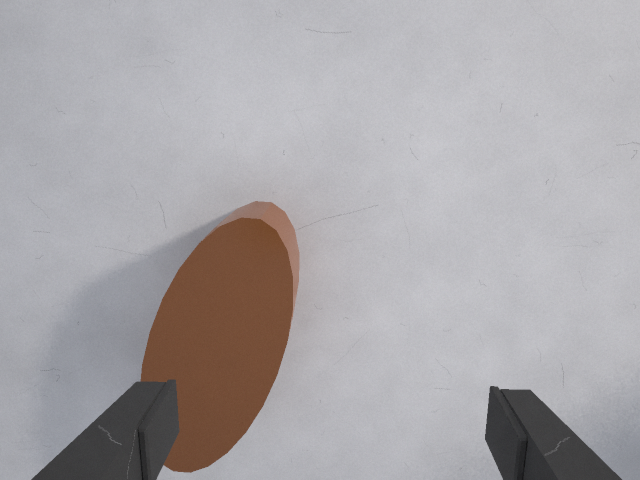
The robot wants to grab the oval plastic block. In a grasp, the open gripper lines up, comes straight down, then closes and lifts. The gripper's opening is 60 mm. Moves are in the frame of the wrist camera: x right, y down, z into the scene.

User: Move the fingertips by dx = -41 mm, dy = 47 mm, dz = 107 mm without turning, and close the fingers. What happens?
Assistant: It slips out as the fingers close.

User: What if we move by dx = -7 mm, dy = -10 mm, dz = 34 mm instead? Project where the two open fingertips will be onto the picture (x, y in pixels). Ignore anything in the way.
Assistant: [186, 324] and [417, 328]

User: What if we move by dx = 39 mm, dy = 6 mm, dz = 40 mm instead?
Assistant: [361, 379] and [583, 383]

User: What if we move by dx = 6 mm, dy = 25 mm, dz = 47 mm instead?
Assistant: [244, 441] and [455, 446]

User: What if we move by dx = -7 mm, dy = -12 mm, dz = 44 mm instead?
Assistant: [195, 312] and [410, 316]
